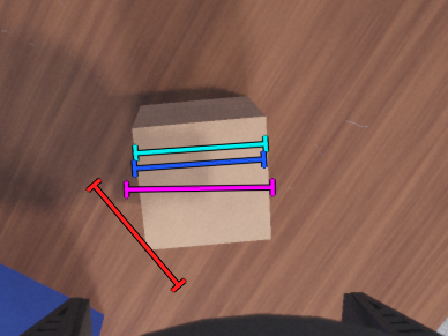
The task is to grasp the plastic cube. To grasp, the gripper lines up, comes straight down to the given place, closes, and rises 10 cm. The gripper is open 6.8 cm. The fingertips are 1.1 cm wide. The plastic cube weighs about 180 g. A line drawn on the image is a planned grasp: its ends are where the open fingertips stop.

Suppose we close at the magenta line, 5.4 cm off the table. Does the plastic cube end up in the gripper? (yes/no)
yes
